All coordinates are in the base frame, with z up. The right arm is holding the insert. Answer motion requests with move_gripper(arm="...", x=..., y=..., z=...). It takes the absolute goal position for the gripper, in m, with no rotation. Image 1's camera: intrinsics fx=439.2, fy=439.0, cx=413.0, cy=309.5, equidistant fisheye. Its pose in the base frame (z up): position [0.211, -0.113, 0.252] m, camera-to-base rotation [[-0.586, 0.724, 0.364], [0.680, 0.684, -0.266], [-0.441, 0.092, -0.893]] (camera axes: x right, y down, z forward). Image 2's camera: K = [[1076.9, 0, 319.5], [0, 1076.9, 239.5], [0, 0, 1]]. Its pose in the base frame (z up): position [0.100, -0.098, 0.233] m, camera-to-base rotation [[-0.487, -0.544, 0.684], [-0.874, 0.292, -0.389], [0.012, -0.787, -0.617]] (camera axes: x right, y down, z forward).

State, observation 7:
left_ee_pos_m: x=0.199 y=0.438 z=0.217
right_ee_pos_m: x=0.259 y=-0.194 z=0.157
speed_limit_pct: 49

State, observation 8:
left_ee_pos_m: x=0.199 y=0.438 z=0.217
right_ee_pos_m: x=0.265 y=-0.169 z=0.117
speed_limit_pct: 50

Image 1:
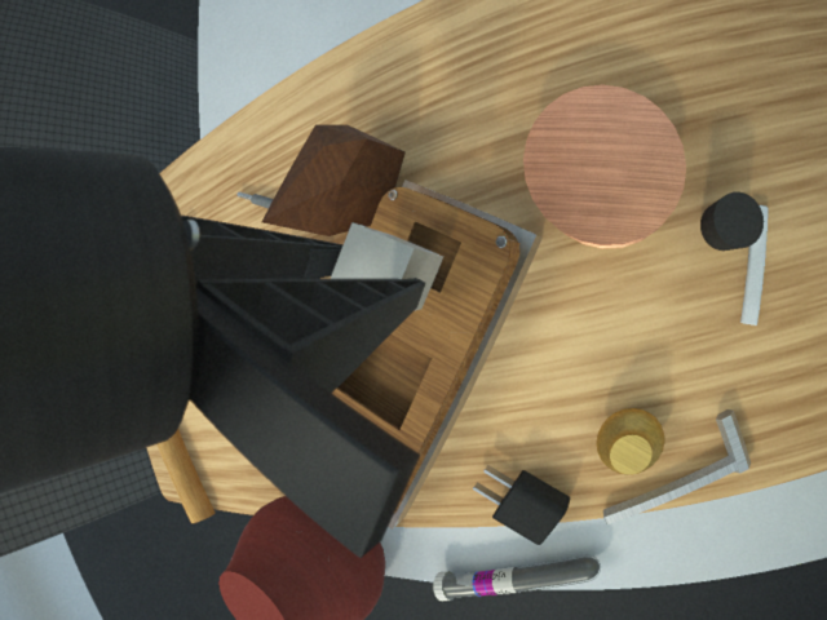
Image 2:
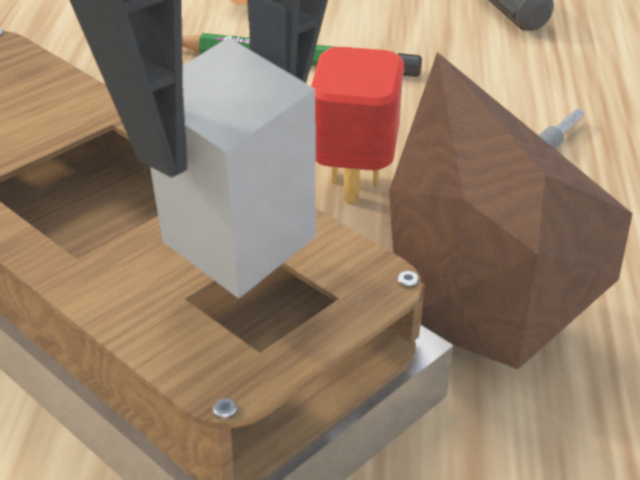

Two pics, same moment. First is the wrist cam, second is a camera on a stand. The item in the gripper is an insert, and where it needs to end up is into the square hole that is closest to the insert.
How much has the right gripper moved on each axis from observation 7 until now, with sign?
x=0.006 y=0.025 z=-0.040

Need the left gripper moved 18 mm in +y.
move_gripper(arm="left", x=0.199, y=0.456, z=0.217)

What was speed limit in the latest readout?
50%
